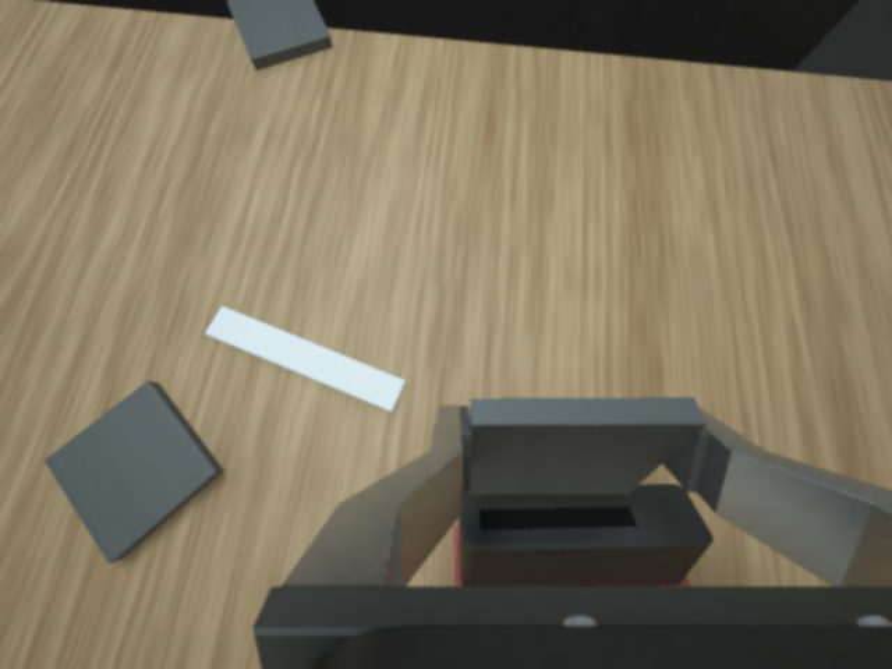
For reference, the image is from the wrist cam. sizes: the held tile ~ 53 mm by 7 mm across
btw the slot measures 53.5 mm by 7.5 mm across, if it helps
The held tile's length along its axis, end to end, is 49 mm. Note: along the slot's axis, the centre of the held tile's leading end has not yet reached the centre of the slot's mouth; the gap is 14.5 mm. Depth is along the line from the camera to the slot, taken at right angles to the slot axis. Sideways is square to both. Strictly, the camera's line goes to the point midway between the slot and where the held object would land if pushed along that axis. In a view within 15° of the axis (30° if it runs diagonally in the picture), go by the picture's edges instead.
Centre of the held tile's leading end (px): (545, 483)
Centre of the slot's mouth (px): (556, 517)
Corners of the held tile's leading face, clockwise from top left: (464, 473), (622, 472), (628, 494), (465, 494)
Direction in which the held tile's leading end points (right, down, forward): [0.01, 0.64, 0.77]
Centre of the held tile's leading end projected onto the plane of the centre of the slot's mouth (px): (538, 507)
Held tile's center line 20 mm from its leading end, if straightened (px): (554, 443)
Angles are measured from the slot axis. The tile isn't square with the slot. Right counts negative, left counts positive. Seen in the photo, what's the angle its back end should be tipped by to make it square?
6°
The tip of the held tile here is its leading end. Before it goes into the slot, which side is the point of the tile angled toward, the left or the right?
It's angled toward the left.
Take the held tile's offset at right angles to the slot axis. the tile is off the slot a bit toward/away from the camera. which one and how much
away, 0.9 mm
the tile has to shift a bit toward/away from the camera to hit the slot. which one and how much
toward, 0.9 mm
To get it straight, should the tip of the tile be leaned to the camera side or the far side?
Lean it 14° to the camera side.
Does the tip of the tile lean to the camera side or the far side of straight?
It leans to the far side, by 14°.
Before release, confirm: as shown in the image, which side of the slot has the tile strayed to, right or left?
Left
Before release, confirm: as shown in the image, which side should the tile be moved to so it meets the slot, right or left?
Right
